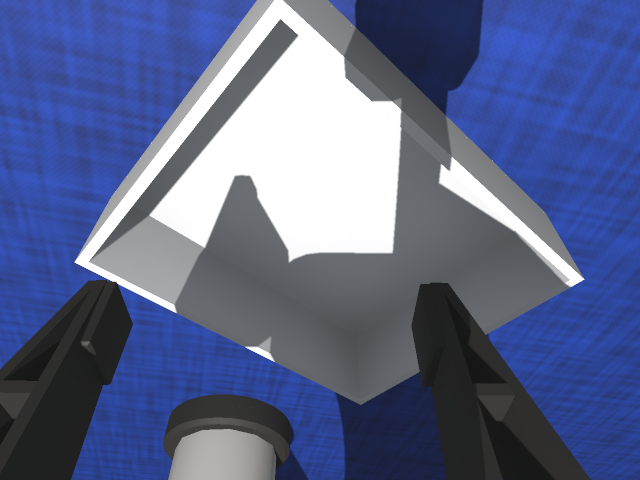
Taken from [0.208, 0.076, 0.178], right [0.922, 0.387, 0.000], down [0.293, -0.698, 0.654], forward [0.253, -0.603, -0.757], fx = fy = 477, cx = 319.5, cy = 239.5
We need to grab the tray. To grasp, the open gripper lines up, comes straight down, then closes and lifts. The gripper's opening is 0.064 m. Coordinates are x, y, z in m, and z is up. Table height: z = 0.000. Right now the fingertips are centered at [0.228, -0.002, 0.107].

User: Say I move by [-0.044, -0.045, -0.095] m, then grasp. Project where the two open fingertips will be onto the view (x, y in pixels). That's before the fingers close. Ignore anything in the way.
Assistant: [70, 166] and [228, 167]

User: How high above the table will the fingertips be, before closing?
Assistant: 0.012 m

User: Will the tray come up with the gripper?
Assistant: Yes
